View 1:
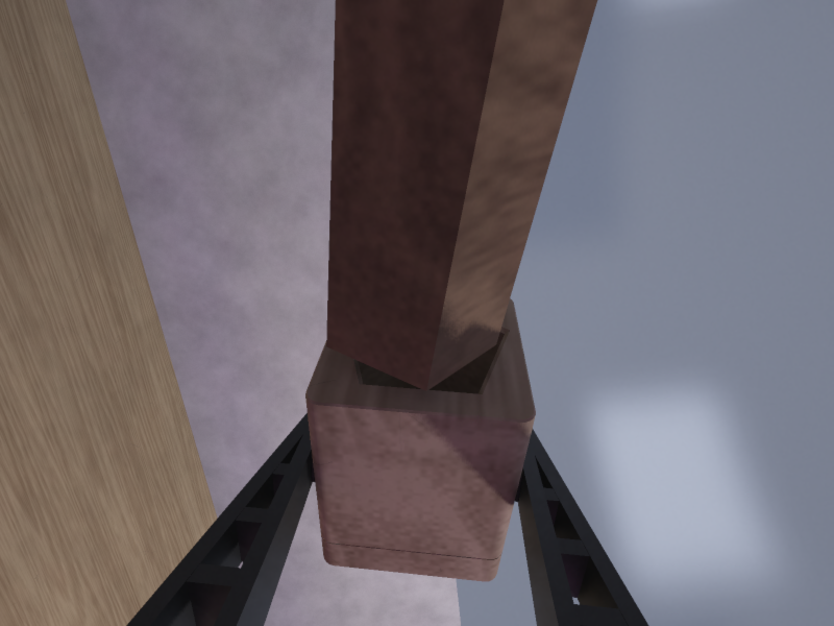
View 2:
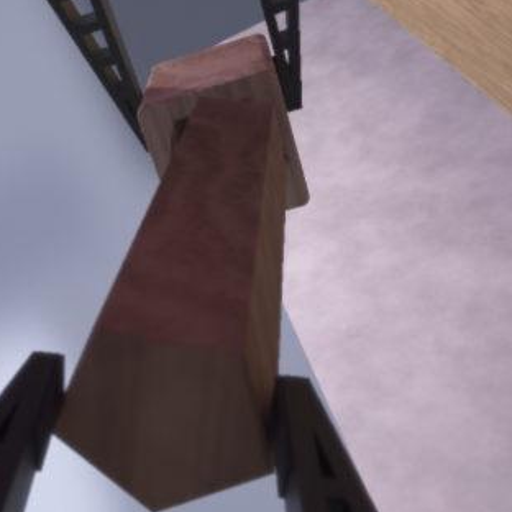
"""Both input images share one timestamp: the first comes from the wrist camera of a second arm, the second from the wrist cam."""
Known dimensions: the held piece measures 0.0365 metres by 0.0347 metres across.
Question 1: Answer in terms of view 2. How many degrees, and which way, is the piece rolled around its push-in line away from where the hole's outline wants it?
22° clockwise.

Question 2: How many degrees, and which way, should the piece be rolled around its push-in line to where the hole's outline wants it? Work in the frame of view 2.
22° counterclockwise.

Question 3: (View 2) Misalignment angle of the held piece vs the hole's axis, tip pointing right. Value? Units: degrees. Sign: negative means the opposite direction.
6

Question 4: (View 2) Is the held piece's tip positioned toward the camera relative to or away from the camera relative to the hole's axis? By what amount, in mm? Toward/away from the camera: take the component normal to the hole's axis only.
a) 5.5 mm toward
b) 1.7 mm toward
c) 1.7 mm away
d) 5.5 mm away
a

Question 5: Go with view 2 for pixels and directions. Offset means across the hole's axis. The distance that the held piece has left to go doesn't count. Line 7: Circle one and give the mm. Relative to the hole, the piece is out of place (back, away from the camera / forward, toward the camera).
Forward, toward the camera, 5.5 mm

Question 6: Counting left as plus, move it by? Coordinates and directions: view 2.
2.2 mm

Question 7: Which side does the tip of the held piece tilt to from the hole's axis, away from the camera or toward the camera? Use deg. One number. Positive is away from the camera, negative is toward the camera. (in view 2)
1

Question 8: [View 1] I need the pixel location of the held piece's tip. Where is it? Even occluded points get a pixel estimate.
(409, 331)

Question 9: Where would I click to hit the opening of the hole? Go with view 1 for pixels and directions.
(424, 339)

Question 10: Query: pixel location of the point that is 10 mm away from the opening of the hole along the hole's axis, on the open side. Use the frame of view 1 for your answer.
(427, 303)

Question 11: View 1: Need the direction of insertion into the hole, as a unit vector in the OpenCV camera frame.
[-0.03, 0.84, 0.53]

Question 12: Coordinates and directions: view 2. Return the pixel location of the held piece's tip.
(231, 147)

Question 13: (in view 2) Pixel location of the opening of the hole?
(224, 157)

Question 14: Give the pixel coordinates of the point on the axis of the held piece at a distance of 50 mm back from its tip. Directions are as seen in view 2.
(214, 211)

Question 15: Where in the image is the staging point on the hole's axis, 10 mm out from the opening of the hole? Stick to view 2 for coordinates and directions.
(224, 169)

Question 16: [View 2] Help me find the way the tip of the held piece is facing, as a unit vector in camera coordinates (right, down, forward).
[0.21, -0.38, 0.90]

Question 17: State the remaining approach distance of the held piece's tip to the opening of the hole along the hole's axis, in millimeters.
5.4 mm

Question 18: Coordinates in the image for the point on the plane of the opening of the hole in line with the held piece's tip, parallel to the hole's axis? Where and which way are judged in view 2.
(230, 141)

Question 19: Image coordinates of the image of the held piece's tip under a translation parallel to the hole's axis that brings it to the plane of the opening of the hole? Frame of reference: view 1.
(408, 350)
